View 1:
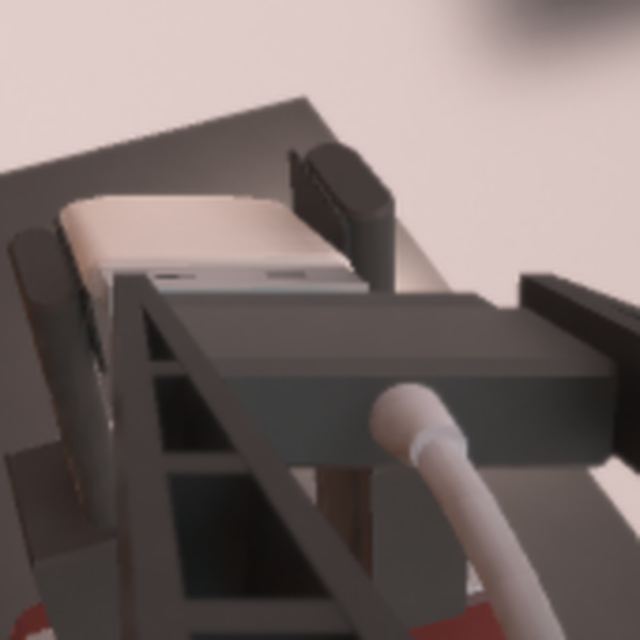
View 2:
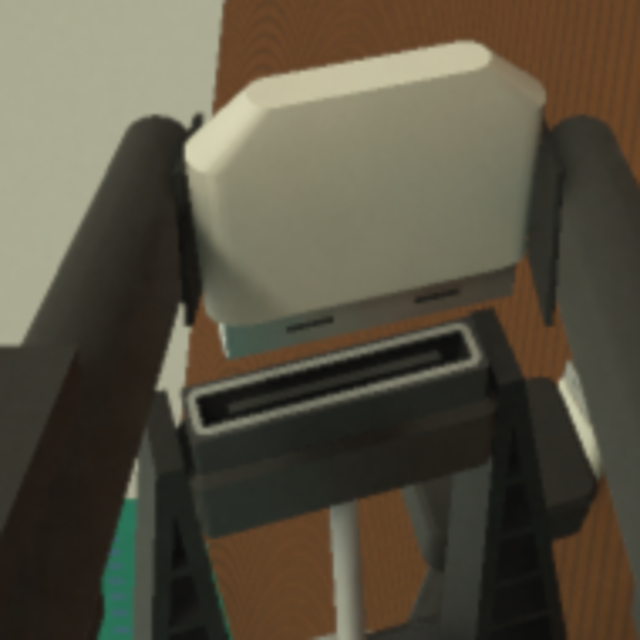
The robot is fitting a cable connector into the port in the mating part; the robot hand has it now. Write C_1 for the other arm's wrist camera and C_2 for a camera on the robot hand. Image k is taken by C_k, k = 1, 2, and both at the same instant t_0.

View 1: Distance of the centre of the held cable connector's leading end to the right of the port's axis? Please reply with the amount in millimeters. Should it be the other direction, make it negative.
-3.9

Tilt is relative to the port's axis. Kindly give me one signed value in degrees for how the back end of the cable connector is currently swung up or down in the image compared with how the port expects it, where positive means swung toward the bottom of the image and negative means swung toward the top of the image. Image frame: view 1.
-5°

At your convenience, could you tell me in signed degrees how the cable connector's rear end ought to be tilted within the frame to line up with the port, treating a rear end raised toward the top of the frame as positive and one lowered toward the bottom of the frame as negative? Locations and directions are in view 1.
-5°

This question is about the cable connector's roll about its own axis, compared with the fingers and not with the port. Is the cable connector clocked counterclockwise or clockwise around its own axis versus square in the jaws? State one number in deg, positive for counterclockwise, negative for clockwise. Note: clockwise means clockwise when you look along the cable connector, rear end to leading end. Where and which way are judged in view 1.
17

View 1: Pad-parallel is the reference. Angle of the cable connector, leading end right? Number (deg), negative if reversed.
0

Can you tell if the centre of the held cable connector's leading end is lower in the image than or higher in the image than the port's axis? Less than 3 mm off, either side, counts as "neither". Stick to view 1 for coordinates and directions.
neither

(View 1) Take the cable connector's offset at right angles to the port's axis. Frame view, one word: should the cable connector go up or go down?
up
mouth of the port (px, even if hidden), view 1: [311, 325]
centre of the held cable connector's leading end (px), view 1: [238, 300]
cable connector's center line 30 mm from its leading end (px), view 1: [174, 221]
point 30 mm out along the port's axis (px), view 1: [234, 249]
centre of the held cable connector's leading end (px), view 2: [368, 315]
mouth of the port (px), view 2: [335, 377]
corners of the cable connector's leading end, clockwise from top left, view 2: [219, 334], [500, 271], [513, 296], [227, 361]
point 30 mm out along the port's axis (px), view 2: [325, 226]
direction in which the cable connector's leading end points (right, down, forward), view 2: [0.00, 0.71, 0.70]
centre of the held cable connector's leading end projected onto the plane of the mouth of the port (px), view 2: [370, 384]
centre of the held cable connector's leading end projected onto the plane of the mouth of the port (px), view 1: [276, 343]

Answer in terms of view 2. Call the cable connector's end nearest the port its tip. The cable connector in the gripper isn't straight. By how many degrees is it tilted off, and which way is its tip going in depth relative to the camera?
5°, tip toward the camera

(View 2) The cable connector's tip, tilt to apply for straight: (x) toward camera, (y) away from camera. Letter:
y

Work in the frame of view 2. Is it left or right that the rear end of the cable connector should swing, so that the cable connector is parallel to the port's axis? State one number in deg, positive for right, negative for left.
-1
